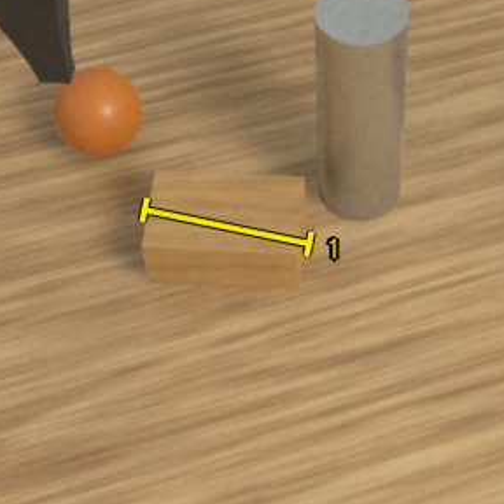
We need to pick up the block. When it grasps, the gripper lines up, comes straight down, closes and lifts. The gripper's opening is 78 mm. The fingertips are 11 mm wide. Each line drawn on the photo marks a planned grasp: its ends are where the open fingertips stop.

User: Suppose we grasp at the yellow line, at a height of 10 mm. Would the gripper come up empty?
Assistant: No.
